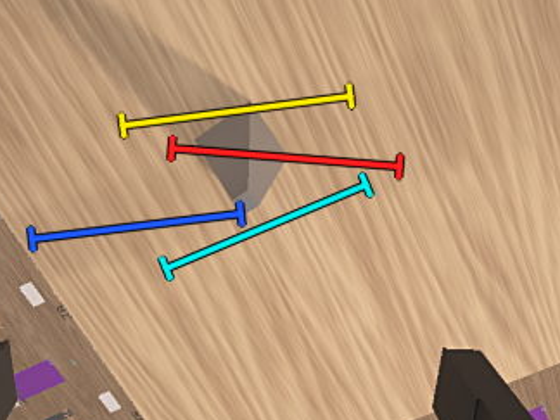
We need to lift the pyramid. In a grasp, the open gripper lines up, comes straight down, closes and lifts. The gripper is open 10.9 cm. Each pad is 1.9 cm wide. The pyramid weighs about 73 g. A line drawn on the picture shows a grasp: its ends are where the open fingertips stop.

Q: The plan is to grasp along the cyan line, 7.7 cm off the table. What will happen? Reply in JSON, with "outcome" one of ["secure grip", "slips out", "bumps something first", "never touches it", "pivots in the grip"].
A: {"outcome": "never touches it"}
